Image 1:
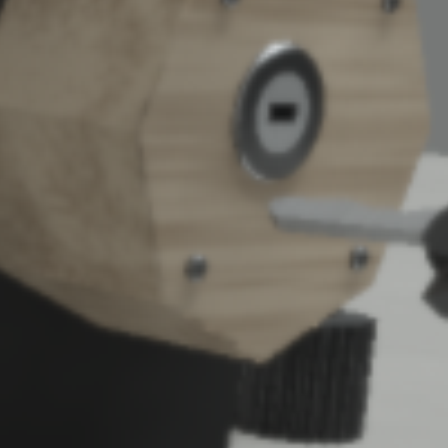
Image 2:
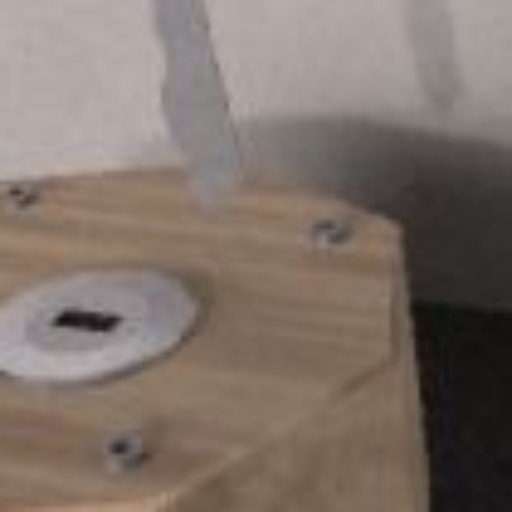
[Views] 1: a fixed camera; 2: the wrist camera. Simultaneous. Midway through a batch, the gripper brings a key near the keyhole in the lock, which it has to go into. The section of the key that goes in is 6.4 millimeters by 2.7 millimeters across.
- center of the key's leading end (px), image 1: (272, 210)
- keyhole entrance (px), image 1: (282, 113)
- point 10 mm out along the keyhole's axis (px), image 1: (333, 122)
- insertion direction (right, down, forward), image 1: [-0.86, -0.10, 0.51]
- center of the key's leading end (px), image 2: (218, 202)
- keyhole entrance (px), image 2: (87, 321)
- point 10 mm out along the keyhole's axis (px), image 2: (70, 229)
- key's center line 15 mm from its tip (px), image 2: (185, 70)
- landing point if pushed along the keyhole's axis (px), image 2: (227, 263)
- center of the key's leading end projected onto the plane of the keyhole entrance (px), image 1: (237, 203)
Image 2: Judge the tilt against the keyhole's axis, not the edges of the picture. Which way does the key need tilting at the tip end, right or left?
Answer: Left
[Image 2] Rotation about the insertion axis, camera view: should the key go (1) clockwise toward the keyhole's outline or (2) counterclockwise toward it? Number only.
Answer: 1
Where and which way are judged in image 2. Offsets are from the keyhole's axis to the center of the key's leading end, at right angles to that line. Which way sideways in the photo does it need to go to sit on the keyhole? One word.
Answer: left
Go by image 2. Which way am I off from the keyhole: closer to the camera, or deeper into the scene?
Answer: Deeper into the scene.
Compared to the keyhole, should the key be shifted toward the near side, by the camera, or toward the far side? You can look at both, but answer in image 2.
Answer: Toward the near side, 7 mm.
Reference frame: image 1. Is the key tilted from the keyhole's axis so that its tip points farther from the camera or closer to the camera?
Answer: closer
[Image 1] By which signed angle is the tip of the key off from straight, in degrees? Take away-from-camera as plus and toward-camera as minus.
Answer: -3°
